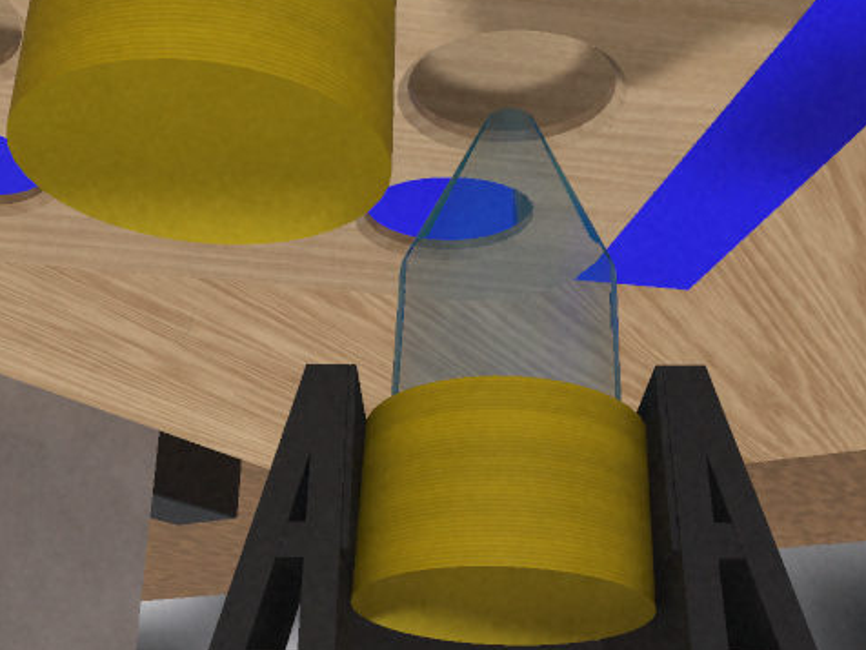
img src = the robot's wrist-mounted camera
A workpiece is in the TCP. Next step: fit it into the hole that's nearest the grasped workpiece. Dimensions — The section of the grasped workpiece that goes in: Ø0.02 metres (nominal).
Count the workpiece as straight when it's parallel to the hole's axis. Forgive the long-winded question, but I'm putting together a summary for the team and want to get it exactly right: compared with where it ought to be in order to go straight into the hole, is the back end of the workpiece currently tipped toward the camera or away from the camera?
Toward
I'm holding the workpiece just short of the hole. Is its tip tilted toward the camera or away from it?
Away from the camera.
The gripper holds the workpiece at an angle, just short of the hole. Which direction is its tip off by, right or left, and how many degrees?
Right, 1.8 degrees
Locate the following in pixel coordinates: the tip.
[510, 123]
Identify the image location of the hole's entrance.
[511, 98]
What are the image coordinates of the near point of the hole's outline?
[510, 37]
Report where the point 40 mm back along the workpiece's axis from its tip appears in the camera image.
[503, 506]
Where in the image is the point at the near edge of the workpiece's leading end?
[509, 108]
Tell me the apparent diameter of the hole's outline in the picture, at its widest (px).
209 px
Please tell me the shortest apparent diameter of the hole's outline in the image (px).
112 px
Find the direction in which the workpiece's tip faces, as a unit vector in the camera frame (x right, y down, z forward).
[0.04, -0.86, 0.52]
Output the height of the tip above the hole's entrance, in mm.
3 mm
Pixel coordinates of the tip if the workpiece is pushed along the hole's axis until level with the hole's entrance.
[509, 99]
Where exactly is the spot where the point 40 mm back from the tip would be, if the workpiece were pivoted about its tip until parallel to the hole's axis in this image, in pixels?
[519, 522]
